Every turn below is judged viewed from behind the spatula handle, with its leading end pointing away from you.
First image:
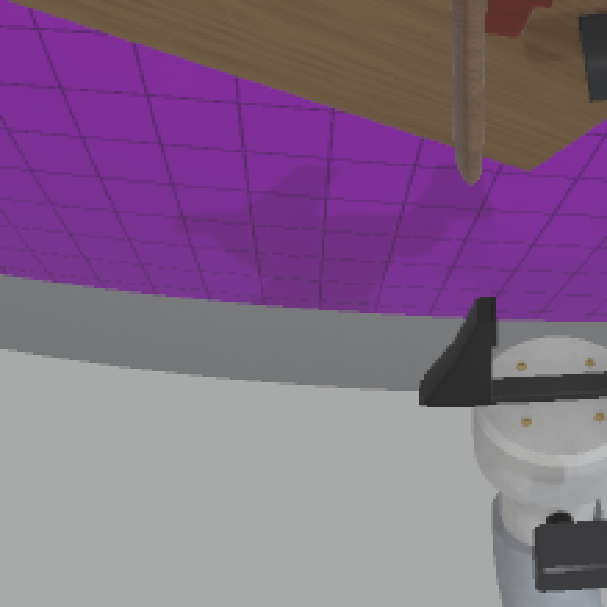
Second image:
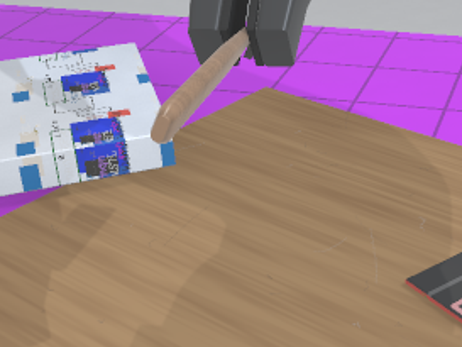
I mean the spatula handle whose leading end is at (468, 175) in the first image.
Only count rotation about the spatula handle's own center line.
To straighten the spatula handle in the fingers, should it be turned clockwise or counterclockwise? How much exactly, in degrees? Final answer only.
clockwise, 25°
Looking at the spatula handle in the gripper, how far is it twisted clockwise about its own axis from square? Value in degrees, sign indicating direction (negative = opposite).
-25
